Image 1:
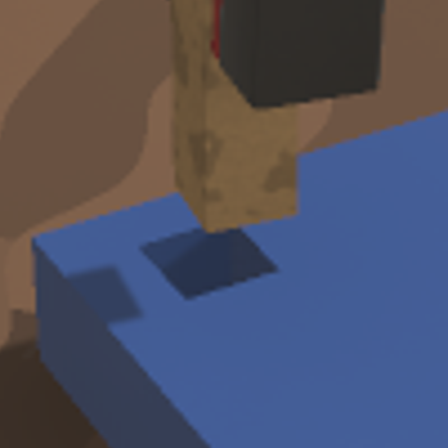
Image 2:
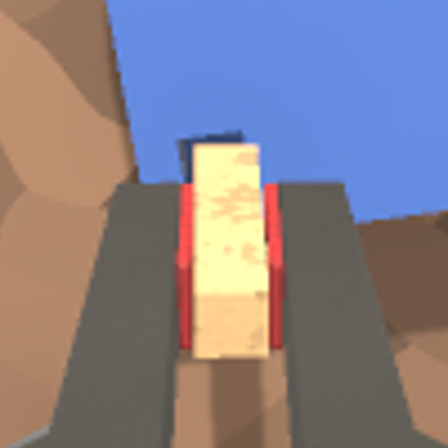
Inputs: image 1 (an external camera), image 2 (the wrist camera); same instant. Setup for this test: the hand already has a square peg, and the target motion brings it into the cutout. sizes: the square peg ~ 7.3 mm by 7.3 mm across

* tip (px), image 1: (234, 199)
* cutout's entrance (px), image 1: (208, 258)
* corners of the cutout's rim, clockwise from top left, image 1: (137, 246), (229, 218), (281, 270), (185, 300)
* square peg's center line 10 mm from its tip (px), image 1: (234, 88)
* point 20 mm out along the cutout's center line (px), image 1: (201, 38)
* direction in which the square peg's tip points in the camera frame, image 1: [0.07, 0.88, 0.47]
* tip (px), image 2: (226, 173)
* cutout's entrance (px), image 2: (214, 164)
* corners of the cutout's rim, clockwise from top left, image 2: (176, 139), (242, 130), (251, 189), (186, 198)
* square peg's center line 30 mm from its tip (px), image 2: (231, 301)
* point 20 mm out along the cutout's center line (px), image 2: (216, 244)
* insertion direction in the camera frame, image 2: [-0.02, -0.40, 0.92]
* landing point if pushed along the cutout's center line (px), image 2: (225, 151)
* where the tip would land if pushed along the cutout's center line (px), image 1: (236, 263)
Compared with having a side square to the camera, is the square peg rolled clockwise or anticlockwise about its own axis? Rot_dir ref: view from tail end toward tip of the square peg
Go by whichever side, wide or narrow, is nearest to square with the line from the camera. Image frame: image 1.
anticlockwise
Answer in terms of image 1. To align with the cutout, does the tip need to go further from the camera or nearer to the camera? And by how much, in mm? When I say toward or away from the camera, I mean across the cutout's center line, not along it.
further, 1 mm
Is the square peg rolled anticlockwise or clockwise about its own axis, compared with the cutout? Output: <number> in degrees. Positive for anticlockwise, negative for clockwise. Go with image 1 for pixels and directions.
-8
